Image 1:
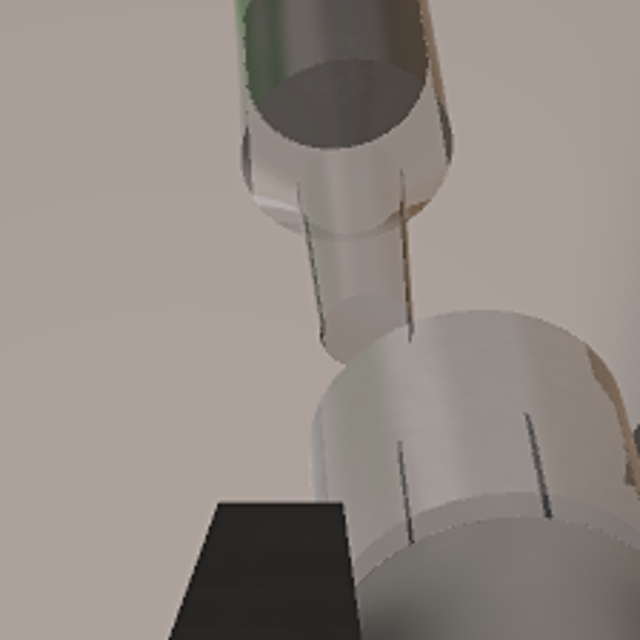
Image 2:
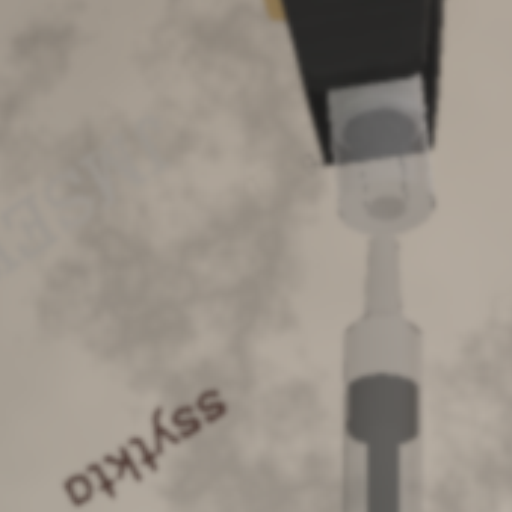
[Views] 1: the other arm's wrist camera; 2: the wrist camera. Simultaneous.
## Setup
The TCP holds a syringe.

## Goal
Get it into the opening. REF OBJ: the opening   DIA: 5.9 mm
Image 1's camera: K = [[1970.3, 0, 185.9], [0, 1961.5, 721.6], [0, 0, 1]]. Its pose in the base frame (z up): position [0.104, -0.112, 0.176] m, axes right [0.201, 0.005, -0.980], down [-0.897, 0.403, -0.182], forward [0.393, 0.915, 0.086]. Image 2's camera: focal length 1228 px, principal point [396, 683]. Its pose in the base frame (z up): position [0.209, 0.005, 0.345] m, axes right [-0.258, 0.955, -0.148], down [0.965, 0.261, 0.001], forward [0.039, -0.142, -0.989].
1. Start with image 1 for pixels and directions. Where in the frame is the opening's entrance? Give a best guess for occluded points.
[466, 445]

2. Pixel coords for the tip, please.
[366, 331]

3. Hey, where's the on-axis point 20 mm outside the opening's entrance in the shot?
[425, 208]

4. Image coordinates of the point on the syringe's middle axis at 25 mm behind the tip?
[333, 37]

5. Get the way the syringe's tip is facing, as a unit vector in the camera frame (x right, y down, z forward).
[0.01, 0.76, -0.65]

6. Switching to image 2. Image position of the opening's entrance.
[387, 208]

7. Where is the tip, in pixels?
[383, 243]

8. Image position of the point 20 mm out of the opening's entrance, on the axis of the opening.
[400, 338]

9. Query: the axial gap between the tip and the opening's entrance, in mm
7.6 mm

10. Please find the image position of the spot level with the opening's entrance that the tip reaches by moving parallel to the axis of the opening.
[378, 193]

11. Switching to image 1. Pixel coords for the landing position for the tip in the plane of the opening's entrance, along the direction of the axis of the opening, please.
[378, 430]

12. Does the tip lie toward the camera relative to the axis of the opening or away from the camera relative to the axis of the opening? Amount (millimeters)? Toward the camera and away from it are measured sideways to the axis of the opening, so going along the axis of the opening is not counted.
Toward, 1.5 mm

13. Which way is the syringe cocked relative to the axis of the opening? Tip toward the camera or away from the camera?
Away

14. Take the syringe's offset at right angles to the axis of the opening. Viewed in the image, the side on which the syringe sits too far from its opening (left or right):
Left

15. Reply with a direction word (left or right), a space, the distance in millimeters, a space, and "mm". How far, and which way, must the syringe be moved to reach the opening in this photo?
right 3.6 mm
